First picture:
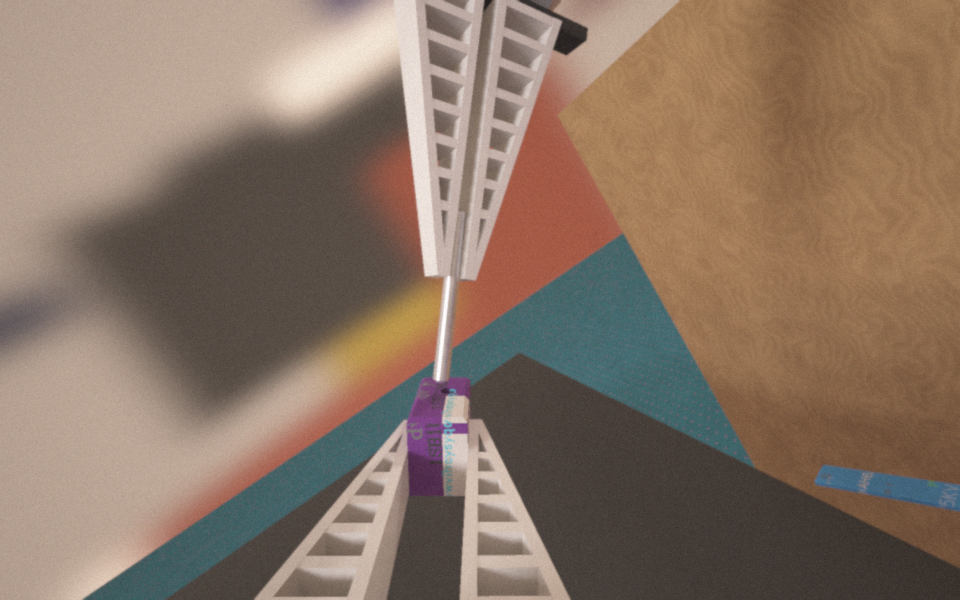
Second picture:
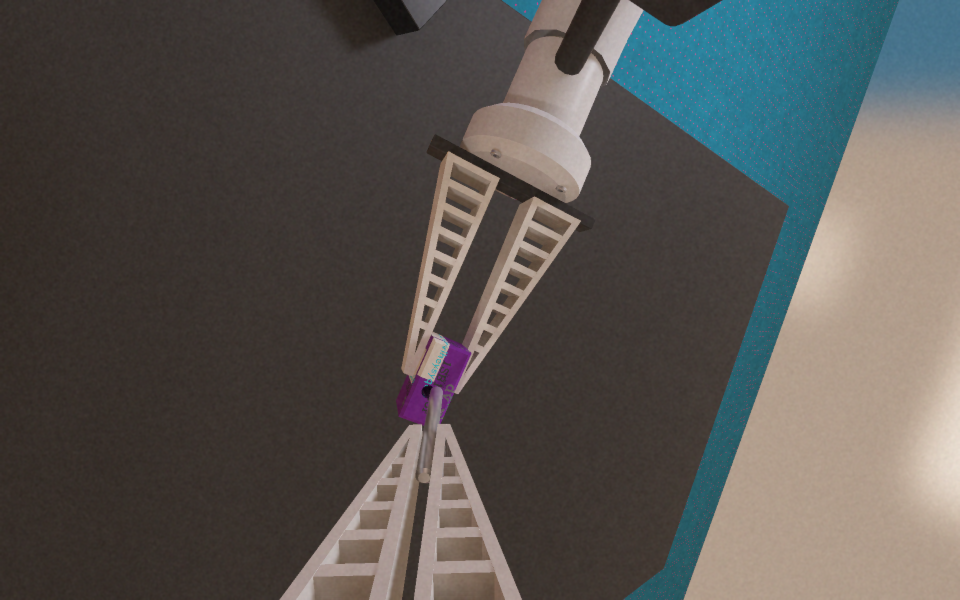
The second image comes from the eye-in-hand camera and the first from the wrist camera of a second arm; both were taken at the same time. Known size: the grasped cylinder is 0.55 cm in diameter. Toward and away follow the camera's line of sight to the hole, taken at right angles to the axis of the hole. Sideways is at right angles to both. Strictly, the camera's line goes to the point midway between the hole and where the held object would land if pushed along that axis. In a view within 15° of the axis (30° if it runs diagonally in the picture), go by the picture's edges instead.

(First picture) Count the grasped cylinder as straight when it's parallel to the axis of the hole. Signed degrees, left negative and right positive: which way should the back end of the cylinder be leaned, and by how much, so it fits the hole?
-7°
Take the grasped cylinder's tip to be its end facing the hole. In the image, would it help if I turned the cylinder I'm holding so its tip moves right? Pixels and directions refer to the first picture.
Yes
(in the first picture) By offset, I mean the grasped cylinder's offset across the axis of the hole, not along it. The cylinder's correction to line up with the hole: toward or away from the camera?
Away
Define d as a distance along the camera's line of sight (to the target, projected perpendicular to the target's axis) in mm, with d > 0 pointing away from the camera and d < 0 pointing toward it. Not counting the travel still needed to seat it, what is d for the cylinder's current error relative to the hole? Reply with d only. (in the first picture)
-2.0
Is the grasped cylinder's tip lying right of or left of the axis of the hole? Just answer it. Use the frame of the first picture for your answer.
Left
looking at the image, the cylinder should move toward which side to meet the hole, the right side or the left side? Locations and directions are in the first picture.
the right side
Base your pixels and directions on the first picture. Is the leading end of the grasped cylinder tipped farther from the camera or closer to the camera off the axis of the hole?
Closer
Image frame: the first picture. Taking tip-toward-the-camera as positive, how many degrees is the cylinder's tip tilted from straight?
13 degrees
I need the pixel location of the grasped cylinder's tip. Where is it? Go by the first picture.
(440, 382)
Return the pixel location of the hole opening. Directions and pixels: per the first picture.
(448, 390)
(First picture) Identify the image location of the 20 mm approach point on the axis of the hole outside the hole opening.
(447, 335)
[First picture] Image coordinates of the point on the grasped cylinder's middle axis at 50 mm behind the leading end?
(455, 239)
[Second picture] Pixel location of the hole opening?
(428, 391)
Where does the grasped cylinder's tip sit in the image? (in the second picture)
(436, 391)
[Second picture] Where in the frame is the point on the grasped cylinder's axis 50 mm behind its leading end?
(426, 457)
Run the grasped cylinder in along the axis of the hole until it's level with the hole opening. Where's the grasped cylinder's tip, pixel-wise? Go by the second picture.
(435, 389)
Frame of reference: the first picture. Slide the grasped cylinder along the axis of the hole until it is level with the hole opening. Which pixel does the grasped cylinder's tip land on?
(441, 393)
